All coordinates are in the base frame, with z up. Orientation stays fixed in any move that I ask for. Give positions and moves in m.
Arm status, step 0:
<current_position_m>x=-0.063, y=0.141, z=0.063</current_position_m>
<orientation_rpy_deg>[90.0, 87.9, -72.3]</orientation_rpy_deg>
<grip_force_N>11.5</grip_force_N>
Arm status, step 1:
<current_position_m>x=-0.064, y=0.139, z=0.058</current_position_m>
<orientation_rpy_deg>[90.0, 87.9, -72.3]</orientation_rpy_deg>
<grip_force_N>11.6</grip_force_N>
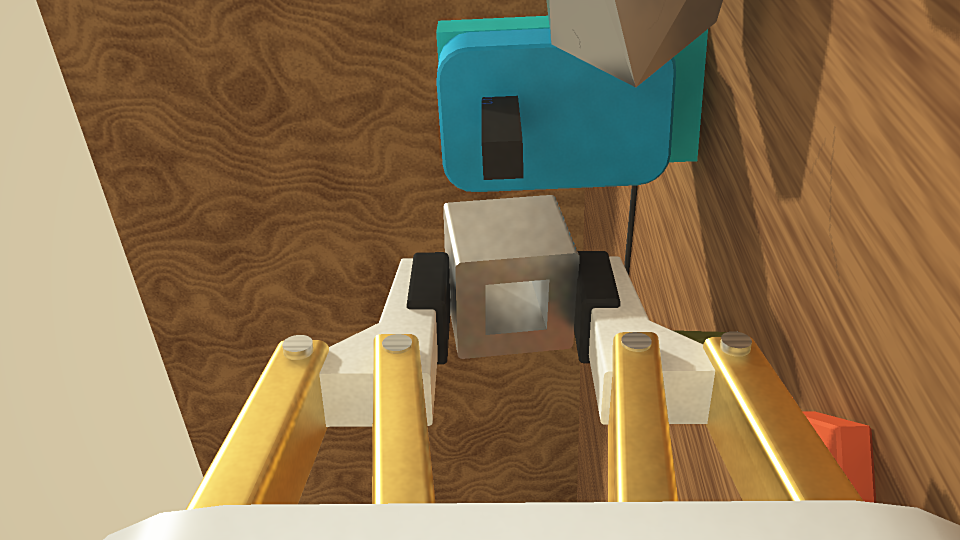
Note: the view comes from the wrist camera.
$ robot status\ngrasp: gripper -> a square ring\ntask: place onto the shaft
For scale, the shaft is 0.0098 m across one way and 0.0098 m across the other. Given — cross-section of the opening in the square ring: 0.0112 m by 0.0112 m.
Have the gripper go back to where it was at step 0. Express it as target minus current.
x=0.001, y=0.002, z=0.005

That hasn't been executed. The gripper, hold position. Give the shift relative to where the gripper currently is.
x=0.000, y=0.000, z=0.000
